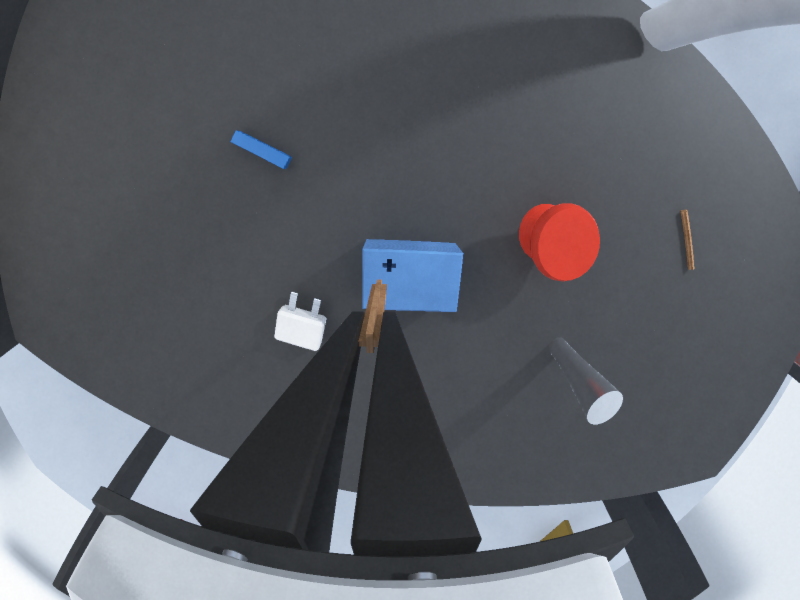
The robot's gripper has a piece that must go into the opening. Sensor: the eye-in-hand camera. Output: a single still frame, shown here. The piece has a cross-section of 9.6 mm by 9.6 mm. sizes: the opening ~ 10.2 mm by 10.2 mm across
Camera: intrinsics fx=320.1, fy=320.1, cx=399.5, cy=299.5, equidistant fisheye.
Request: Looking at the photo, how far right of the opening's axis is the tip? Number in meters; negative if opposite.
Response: -0.0054
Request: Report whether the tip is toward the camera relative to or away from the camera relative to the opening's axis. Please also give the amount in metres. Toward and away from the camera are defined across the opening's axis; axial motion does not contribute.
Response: away, 0.0040 m
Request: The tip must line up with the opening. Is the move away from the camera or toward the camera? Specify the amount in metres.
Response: toward, 0.0040 m
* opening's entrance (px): [389, 265]
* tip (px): [379, 286]
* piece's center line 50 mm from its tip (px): [373, 318]
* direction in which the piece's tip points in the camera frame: [0.00, -0.37, 0.93]
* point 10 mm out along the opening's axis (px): [389, 269]
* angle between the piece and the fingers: 0.1°
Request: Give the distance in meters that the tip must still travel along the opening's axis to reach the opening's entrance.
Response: Can't tell exactly from this far: roughly 0.0290 to 0.0550 m. A closer look would settle it.
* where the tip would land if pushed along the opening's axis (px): [381, 269]
